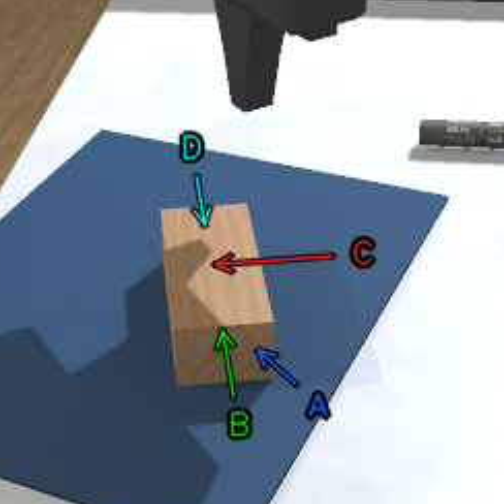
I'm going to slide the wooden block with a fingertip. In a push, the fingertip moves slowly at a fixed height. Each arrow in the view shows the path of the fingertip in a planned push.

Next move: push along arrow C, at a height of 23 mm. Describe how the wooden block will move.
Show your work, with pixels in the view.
The push goes from [332, 256] to [215, 264].
In the view, it goes mostly left.
The center of mass is at [213, 289]. Projected to the push's height, it's at [213, 279].
The push's line passes above the center of mass.
Pushing left, above the center of mass, turns it counterclockwise.
Answer: It slides, and turns counterclockwise by about 25° (seen from above).
